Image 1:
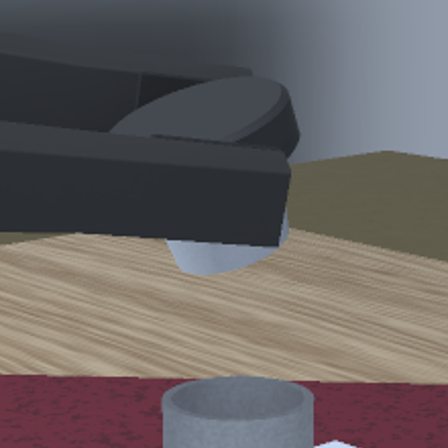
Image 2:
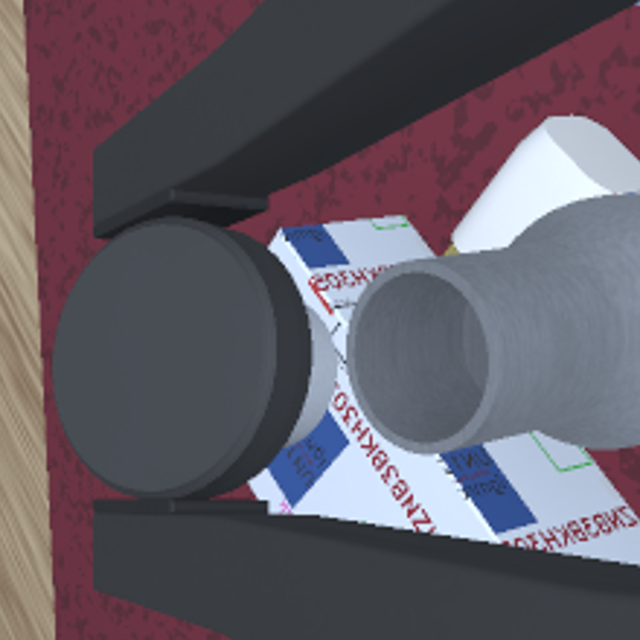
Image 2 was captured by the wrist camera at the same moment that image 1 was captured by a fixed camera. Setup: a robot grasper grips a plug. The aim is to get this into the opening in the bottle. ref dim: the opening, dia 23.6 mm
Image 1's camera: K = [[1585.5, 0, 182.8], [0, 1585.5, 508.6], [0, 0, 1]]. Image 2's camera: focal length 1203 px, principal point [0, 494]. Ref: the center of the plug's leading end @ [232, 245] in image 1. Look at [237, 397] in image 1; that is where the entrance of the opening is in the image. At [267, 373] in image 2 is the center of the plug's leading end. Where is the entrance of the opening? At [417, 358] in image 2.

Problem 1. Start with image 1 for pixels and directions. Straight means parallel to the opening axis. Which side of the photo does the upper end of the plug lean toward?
The left.

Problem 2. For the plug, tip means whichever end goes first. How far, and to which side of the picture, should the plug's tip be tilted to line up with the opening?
16° to the left

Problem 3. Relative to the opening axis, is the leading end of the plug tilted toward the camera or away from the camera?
Away

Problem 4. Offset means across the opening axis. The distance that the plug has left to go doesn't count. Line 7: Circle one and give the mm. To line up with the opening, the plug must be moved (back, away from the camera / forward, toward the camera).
Back, away from the camera, 2 mm

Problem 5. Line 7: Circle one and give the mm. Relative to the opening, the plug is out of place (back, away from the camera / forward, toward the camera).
Forward, toward the camera, 2 mm

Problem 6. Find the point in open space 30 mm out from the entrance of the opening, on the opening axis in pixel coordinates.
[236, 228]

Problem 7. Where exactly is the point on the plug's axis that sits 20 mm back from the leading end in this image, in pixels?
[198, 136]

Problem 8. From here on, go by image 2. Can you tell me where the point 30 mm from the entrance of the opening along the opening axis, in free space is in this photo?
[247, 390]

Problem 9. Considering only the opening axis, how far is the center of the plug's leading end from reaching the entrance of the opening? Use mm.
27 mm

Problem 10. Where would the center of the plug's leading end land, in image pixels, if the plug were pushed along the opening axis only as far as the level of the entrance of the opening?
[420, 346]

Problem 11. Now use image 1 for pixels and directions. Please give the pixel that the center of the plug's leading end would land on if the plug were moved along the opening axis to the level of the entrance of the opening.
[233, 400]
